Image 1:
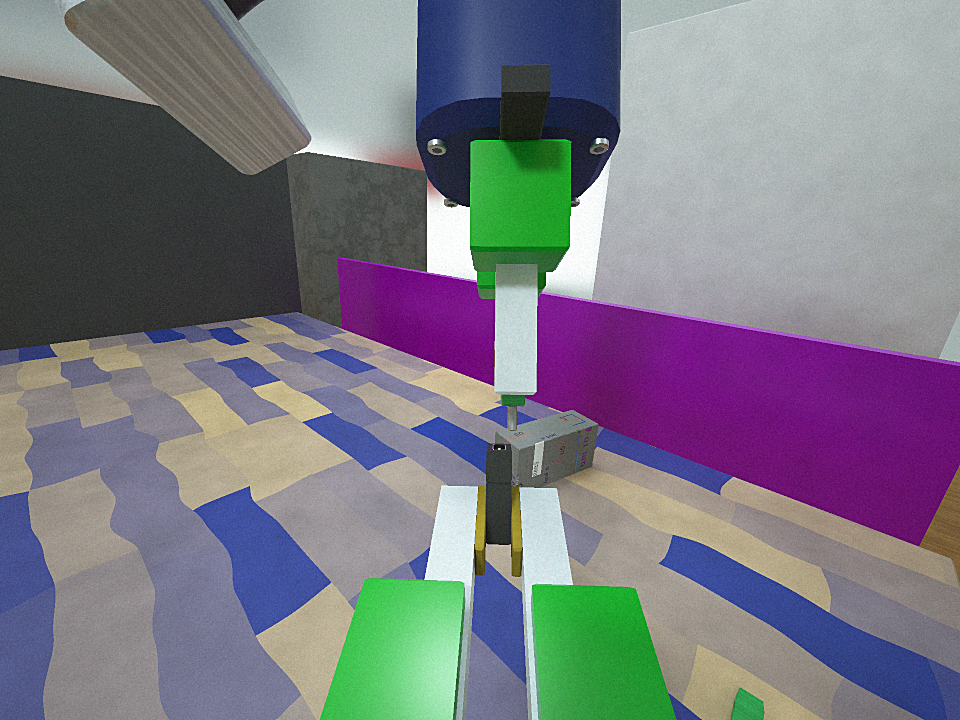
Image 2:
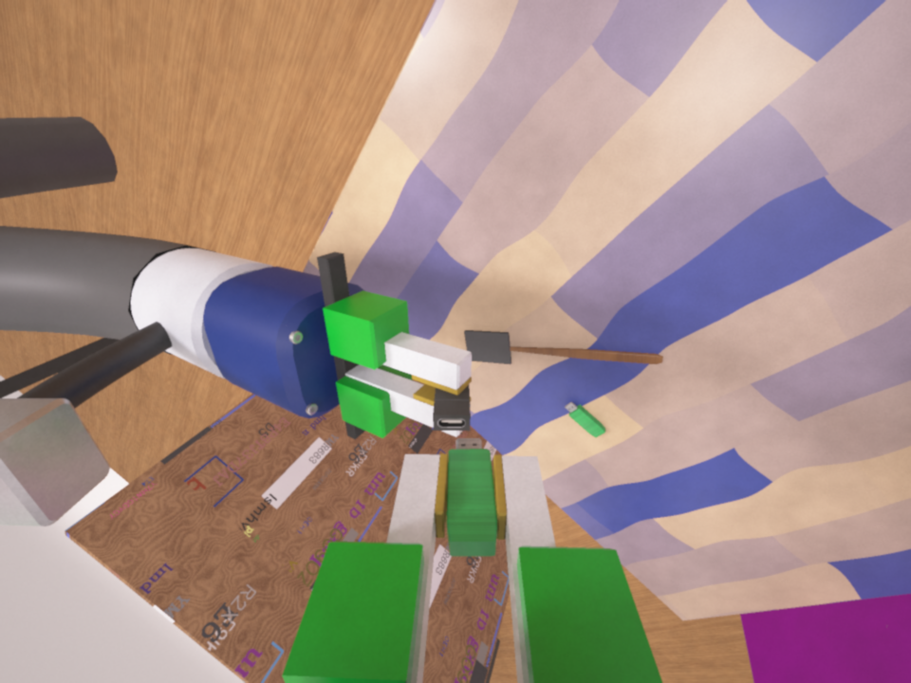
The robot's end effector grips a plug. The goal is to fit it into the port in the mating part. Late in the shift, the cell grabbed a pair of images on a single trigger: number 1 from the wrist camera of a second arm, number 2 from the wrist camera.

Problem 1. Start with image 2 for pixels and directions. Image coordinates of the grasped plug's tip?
[468, 440]

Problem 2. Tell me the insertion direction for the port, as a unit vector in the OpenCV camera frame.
[0.01, -0.47, 0.88]

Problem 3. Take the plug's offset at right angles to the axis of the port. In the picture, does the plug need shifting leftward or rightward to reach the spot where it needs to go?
It needs shifting leftward.

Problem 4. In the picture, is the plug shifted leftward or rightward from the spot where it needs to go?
It's shifted rightward.

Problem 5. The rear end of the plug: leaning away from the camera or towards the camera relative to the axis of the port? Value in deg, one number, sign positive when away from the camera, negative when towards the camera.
0.0

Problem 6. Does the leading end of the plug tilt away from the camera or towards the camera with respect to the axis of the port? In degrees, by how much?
0.0°

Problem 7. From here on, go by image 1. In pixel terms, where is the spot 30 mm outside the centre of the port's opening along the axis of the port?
[499, 338]

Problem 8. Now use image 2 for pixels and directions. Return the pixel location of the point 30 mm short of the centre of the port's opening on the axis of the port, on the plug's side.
[449, 497]

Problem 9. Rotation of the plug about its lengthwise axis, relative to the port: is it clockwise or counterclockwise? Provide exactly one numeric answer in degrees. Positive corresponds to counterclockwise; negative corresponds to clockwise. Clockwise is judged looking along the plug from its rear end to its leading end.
+0.9

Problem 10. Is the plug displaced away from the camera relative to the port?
Yes

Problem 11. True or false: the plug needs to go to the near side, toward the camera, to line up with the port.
True

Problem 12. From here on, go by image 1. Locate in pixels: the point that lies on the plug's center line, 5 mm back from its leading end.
[512, 411]

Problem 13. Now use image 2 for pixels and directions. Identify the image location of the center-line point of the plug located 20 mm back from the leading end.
[470, 490]

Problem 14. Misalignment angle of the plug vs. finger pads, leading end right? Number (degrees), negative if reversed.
-2.0

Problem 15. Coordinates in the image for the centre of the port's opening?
[451, 423]

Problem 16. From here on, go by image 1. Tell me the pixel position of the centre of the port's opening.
[499, 447]

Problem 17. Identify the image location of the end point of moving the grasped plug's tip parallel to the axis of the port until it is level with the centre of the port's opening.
[512, 444]

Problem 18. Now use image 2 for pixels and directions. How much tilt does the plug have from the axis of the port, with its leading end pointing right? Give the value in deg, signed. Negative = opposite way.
-0.4

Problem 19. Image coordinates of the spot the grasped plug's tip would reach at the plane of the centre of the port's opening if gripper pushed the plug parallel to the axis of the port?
[468, 431]

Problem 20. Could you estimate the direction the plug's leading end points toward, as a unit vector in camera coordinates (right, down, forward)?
[0.00, -0.47, 0.88]

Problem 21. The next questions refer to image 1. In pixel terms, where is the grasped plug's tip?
[512, 429]
